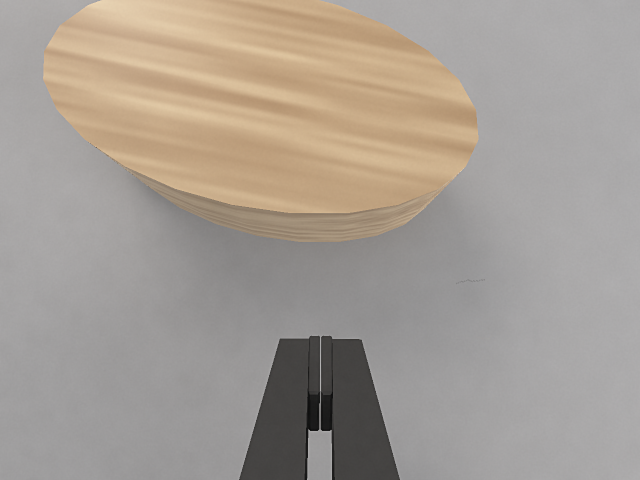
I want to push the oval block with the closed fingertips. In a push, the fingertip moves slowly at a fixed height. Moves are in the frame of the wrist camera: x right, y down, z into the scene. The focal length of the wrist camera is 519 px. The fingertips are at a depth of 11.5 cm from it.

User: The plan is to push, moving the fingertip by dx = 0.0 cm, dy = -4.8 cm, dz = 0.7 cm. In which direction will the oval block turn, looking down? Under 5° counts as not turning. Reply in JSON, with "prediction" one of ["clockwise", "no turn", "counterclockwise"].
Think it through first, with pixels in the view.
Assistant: The push goes from (320, 354) to (318, 141).
In the view, it goes mostly up.
The center of mass is at (268, 130). Projected to the push's height, it's at (262, 109).
The push's line passes right of the center of mass.
Pushing up, right of the center of mass, turns it counterclockwise.
Answer: {"prediction": "counterclockwise"}

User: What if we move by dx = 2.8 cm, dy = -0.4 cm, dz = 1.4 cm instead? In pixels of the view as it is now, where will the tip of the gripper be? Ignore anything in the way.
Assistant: (432, 325)

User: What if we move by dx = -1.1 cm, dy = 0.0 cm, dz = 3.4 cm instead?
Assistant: (280, 328)

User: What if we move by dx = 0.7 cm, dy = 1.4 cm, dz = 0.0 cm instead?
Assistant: (352, 417)

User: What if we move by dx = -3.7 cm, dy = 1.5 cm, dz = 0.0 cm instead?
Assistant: (152, 424)
